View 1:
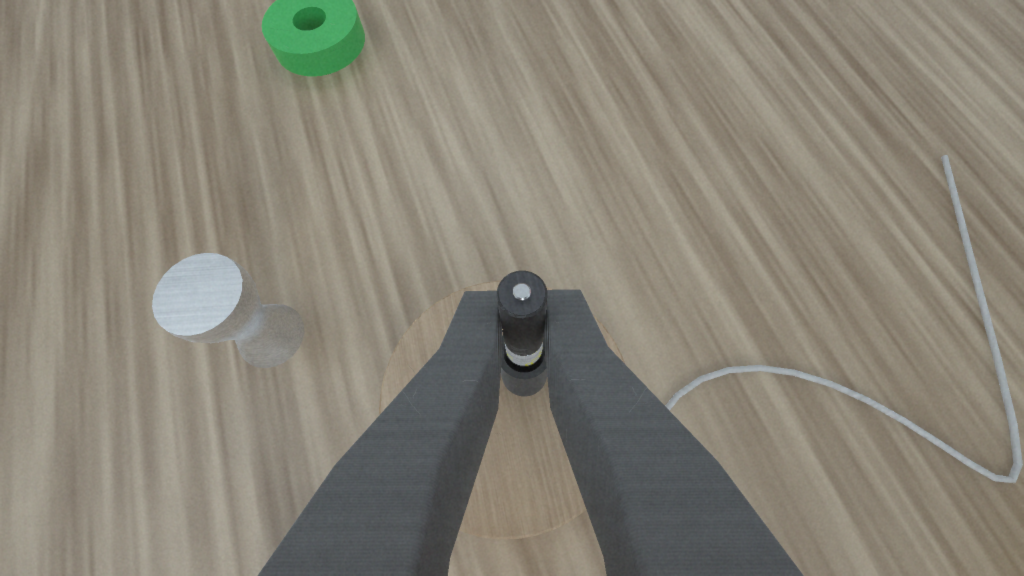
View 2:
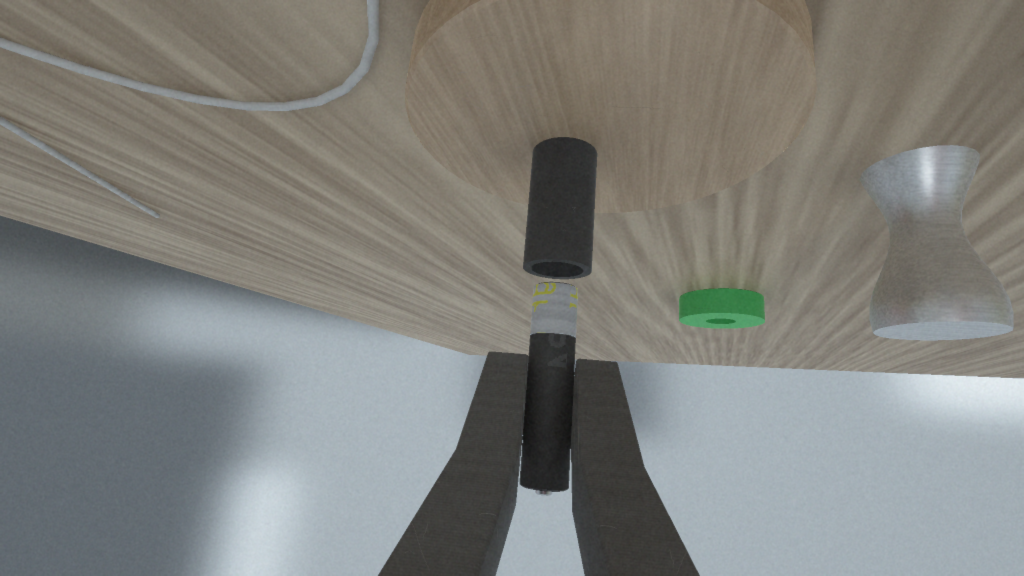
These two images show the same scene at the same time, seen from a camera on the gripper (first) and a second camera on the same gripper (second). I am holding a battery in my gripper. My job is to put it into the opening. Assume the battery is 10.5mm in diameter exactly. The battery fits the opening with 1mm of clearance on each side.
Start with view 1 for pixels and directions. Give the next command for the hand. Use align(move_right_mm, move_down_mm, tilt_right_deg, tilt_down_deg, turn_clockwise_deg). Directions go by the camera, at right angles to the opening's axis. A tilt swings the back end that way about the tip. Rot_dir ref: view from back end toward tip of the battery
align(0.0, 0.0, 0, 0, 0)
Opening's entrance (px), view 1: [524, 351]
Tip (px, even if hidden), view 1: [524, 348]
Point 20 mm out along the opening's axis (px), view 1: [523, 332]
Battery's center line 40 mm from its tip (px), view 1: [522, 299]
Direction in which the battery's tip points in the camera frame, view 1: [0.03, 0.38, 0.93]
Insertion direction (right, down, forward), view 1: [0.02, 0.38, 0.93]
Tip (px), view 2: [555, 287]
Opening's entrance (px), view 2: [557, 269]
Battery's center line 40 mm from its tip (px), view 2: [545, 467]
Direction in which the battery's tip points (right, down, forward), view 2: [0.08, -0.96, 0.25]
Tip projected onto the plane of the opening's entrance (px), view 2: [556, 269]
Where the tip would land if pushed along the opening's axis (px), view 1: [524, 351]

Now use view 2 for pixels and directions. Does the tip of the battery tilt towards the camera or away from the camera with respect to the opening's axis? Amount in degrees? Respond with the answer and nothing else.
0°
